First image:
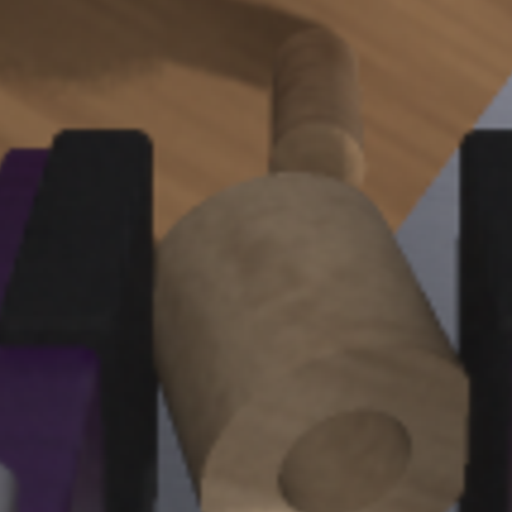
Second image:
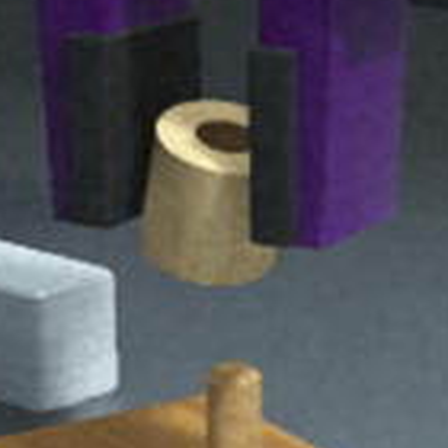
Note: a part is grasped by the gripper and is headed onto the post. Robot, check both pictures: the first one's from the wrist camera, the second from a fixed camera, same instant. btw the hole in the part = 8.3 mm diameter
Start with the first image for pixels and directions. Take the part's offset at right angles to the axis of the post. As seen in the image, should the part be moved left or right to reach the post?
Right

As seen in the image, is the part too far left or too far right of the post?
Too far left

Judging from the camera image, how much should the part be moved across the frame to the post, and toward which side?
3 mm toward the right

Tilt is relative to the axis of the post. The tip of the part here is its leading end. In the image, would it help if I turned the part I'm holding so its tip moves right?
Yes

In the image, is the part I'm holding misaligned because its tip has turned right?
No

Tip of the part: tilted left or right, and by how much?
Left by 17°

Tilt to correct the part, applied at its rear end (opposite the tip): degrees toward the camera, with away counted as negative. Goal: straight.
10°
